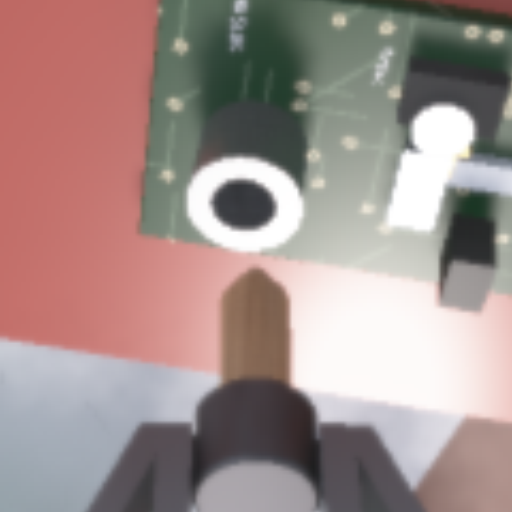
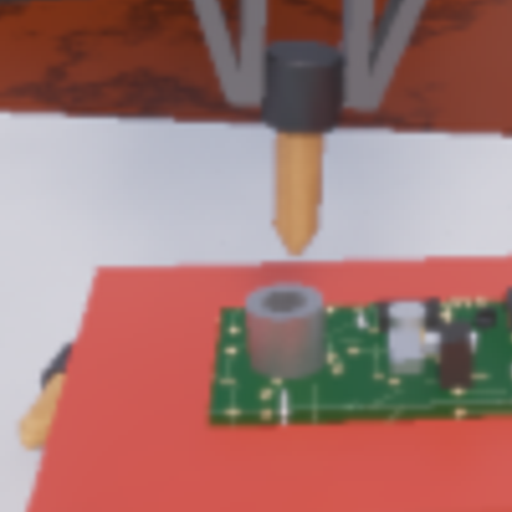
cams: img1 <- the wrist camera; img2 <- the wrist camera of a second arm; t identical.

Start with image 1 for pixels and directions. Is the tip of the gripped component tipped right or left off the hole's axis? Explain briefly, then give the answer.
Tip at (255, 275)
30 mm back along its center line: (256, 493)
If it were straight, that would be at (221, 493)
The difference has a component of 33.8 px right
At about 10.96 px/mm, that's 33.8 / 10.96 = 3.1 mm
Its tail end leans asin(3.1 / 30) = 6° that way, so its tip points left
So: left

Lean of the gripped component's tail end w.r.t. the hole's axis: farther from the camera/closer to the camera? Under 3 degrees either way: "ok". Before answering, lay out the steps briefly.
Tip at (255, 275)
30 mm back along its center line: (256, 493)
If it were straight, that would be at (221, 493)
The difference has a component of 3.3 px closer to the camera
At about 6.98 px/mm, that's 3.3 / 6.98 = 0.5 mm
Its tail end leans asin(0.5 / 30) = 1° that way, so its tip points farther from the camera
So: ok

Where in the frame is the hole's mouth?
(244, 205)

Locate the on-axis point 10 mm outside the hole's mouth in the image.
(233, 266)

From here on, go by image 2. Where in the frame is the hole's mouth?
(284, 301)

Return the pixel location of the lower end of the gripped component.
(295, 253)

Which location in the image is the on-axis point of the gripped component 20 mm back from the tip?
(300, 126)

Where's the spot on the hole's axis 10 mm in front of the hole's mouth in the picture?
(279, 242)

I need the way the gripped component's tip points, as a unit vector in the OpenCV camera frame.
[-0.10, 0.82, 0.56]

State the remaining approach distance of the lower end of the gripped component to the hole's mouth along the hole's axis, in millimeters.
8.9 mm

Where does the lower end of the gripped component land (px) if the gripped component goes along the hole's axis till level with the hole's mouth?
(298, 305)

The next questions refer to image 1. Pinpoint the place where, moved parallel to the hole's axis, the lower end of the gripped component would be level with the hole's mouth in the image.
(263, 221)
